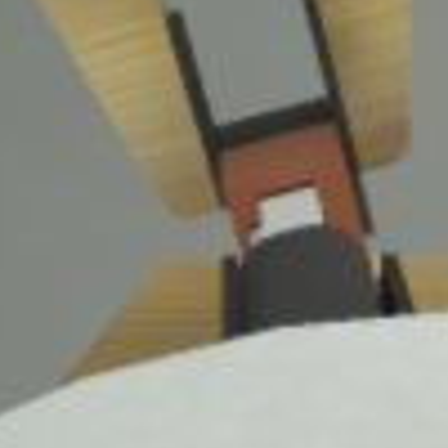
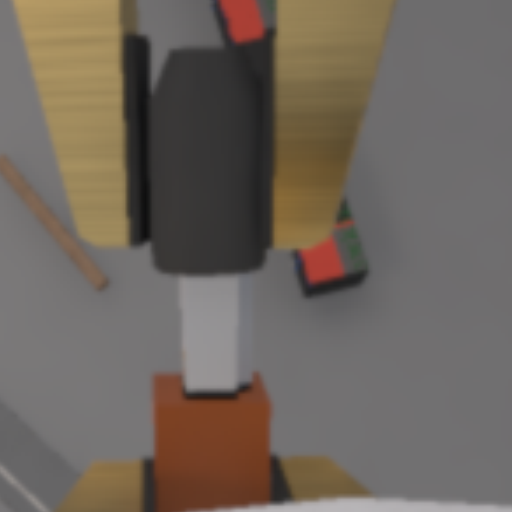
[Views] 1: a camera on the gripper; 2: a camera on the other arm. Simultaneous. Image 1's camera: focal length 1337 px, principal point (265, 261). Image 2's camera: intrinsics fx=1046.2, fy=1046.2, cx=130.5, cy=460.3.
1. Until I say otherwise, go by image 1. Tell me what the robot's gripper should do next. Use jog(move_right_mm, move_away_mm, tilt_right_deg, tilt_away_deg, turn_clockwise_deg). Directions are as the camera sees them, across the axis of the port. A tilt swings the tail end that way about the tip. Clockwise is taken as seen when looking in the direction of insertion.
jog(0.0, -0.1, 0, 0, 0)
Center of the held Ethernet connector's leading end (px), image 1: (300, 237)
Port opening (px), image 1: (299, 233)
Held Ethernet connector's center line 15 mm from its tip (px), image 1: (307, 286)
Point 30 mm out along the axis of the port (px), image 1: (314, 340)
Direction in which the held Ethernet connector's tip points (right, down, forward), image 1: [-0.03, -0.37, 0.93]
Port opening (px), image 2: (208, 387)
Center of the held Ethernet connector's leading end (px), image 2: (208, 379)
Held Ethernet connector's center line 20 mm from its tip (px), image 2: (207, 226)
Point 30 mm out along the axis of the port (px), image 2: (208, 153)
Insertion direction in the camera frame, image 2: [0.03, 0.94, 0.34]
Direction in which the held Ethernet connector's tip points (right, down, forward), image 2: [0.03, 0.94, 0.34]
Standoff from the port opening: 1 mm
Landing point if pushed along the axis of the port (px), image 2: (208, 386)
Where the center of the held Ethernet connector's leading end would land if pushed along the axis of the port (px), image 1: (299, 234)
